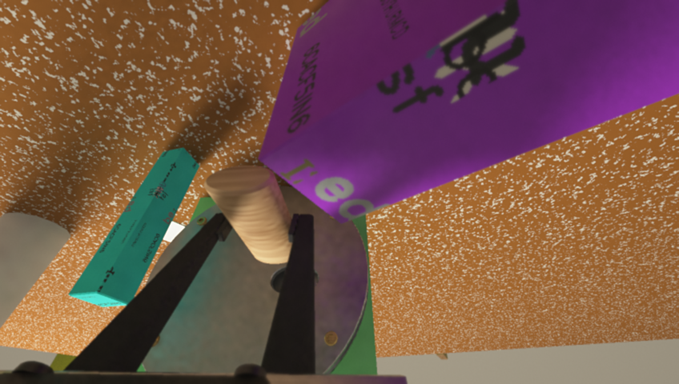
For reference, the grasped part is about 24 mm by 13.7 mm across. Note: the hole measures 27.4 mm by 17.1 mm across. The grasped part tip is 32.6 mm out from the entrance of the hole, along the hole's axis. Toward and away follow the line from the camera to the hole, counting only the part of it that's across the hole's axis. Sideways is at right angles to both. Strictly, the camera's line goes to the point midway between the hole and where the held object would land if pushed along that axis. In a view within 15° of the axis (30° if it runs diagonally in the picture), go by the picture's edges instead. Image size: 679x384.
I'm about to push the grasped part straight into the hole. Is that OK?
Yes. It's lined up and straight, so push it straight in.

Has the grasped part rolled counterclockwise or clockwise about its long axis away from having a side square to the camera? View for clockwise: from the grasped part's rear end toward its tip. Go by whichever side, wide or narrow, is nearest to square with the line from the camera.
clockwise
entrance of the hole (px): [294, 279]
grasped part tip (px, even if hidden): [278, 251]
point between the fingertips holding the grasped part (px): [265, 217]
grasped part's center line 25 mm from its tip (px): [262, 222]
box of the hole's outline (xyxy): [270, 265, 317, 294]
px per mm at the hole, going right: 1.8
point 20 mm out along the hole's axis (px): [285, 264]
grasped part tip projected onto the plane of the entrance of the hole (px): [293, 277]
